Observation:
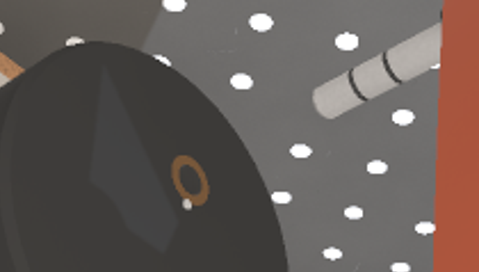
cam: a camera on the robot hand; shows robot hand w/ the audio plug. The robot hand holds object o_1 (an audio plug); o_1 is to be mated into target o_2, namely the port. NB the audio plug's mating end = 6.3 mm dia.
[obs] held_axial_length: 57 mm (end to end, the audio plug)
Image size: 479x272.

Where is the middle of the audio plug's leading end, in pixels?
[319, 105]

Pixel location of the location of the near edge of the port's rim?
[181, 184]

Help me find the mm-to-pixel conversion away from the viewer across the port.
2.9

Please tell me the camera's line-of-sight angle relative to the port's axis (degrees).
54 degrees

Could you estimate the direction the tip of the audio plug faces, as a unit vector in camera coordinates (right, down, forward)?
[-0.73, 0.44, 0.51]

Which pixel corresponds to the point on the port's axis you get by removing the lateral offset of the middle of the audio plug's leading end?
[320, 114]

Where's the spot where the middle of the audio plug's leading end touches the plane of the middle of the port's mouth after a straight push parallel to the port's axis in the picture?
[191, 171]

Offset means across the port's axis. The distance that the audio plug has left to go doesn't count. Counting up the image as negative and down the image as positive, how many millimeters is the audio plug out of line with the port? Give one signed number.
-1.6 mm

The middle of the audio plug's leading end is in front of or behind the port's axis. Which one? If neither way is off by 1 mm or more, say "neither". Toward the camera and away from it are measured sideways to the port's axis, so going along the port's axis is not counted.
behind

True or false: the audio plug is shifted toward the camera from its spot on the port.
False

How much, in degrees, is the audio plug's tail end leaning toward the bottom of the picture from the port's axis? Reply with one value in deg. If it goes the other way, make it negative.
0
